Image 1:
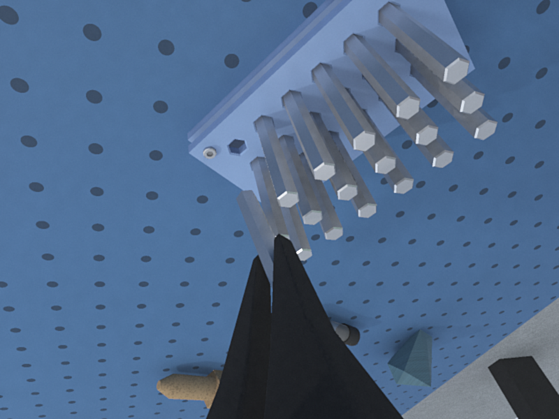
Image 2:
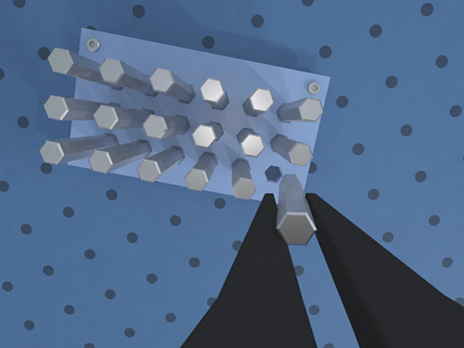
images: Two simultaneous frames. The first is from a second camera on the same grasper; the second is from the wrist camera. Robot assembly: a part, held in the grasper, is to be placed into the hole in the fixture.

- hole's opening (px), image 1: (237,147)
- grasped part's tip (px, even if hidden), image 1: (245,197)
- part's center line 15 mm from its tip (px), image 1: (257,224)
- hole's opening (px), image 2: (273,173)
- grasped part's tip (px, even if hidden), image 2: (290,182)
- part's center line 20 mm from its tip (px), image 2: (291,195)
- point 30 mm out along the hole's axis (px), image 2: (284,189)
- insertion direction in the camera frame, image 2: [0.01, -0.17, 0.99]
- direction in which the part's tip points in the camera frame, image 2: [0.16, -0.14, 0.98]
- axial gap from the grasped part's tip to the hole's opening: 25.1 mm
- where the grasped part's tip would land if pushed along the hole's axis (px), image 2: (279,171)
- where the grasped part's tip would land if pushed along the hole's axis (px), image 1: (236,153)
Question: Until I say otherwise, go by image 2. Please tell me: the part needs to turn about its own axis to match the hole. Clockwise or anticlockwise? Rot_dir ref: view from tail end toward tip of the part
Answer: clockwise
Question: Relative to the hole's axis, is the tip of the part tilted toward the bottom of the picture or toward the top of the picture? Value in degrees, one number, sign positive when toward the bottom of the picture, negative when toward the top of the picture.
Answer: +2
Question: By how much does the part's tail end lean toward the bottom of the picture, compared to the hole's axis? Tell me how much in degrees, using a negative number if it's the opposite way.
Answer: -2
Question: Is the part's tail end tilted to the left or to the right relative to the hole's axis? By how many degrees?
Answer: left, 9 degrees
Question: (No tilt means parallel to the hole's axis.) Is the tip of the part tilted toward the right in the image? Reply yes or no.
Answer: yes
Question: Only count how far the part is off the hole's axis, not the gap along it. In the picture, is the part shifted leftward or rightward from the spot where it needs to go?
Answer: It's shifted rightward.
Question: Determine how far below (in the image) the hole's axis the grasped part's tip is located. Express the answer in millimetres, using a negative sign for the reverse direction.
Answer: -1.1
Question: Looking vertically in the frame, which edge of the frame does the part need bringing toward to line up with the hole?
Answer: The bottom edge
